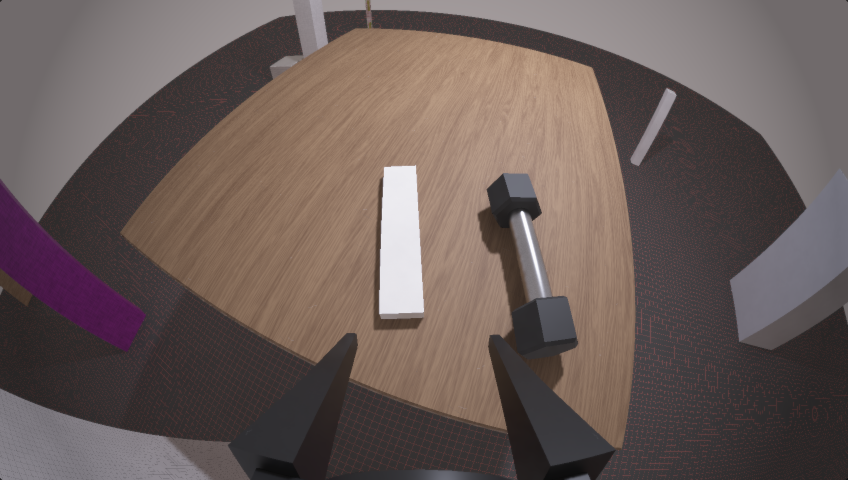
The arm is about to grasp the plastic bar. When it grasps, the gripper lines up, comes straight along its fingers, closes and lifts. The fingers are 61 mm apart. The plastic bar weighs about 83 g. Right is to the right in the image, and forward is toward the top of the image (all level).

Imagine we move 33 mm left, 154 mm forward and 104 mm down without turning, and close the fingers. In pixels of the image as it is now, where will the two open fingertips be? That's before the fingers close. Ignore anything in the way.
(361, 219) and (420, 220)

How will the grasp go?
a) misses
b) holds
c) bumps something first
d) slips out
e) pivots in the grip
b
